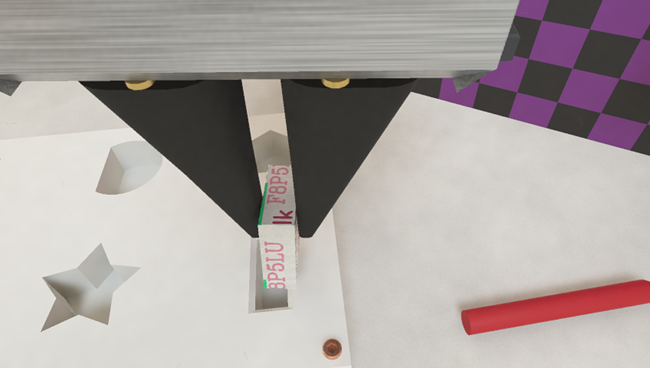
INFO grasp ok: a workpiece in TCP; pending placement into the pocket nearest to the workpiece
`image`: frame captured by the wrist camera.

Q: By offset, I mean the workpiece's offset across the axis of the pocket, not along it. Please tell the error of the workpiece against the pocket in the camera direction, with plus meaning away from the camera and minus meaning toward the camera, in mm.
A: -1.8 mm
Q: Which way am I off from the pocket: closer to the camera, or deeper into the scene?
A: Closer to the camera.
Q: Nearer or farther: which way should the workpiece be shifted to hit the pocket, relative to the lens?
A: Farther
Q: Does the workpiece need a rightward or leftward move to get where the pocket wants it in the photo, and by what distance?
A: Leftward, 5.6 mm
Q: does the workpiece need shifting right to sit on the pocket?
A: no
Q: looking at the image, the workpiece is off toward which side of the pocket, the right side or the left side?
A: the right side
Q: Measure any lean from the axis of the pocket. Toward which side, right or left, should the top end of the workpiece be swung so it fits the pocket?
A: left
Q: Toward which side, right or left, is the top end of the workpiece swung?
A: right
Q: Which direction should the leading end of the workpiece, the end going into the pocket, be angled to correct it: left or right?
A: right
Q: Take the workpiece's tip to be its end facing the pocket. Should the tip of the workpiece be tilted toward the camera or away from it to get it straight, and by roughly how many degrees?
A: Away from the camera, 8°
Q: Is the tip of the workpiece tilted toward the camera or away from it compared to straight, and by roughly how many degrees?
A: Toward the camera, 8°
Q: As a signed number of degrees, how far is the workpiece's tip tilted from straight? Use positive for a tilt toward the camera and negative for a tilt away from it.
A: +8°
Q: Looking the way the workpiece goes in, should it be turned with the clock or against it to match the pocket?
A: Against it
